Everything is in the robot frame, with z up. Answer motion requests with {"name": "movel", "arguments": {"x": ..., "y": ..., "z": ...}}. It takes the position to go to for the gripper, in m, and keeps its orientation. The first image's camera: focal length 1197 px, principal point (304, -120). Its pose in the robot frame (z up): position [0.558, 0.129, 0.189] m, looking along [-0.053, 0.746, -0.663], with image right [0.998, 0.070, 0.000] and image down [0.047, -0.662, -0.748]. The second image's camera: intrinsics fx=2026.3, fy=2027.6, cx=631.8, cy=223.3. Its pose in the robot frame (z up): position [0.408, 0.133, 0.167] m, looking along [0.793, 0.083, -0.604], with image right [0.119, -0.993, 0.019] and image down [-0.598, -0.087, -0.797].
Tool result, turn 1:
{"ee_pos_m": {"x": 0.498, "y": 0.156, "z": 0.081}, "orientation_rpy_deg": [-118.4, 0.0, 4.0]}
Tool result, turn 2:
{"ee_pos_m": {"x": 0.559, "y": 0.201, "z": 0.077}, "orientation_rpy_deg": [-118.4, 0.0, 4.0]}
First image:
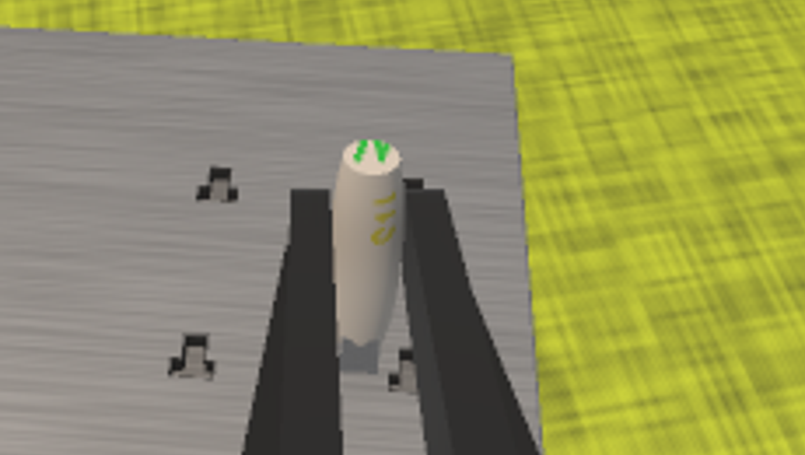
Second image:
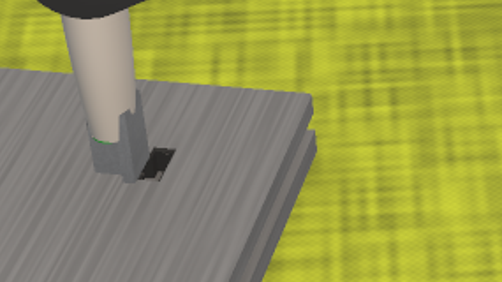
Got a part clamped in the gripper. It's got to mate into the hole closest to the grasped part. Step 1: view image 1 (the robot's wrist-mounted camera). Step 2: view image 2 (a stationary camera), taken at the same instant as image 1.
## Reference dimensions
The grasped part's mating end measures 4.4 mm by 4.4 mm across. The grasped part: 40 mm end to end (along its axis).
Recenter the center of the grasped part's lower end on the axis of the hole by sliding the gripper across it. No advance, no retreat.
{"name": "movel", "arguments": {"x": 0.565, "y": 0.202, "z": 0.077}}
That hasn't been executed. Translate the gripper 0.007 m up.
{"name": "movel", "arguments": {"x": 0.559, "y": 0.201, "z": 0.084}}
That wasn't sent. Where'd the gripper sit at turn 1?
{"x": 0.498, "y": 0.156, "z": 0.081}
